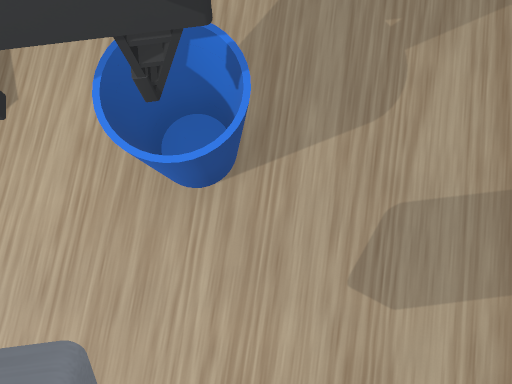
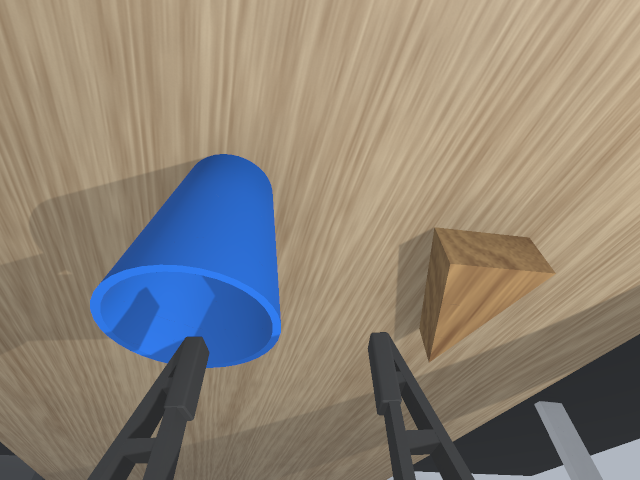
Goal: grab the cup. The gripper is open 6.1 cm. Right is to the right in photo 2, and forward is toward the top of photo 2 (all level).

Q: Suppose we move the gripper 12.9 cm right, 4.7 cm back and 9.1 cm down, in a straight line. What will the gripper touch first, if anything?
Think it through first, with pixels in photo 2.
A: Path of the gripper's tip: (288, 342) to (486, 252)
Height above the table: 10.9 cm to 1.8 cm
After 2.8 cm, a finger hits the cup at (272, 326).
Answer: The cup
